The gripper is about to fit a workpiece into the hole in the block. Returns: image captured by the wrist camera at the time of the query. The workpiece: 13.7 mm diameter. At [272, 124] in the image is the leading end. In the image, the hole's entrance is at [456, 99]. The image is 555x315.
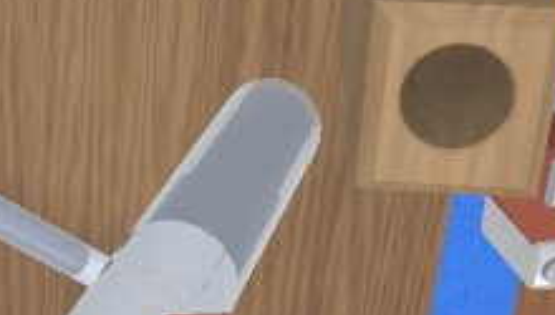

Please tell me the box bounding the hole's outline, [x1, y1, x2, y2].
[399, 45, 514, 150]

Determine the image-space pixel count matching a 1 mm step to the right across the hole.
7.7

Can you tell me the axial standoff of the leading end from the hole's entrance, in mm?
2.2

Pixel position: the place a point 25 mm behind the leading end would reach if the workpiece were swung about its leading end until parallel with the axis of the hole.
[271, 204]

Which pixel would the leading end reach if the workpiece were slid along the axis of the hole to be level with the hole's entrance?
[272, 118]

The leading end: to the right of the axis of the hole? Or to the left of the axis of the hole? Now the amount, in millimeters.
24.6 mm left

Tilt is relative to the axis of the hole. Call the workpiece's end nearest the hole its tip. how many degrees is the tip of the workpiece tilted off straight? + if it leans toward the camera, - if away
-5.2°

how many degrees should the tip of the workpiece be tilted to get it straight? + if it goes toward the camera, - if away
+5.2°

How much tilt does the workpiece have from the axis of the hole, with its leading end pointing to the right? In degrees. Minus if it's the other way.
10.9

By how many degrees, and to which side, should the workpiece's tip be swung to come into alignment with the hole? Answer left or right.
10.9 degrees, left
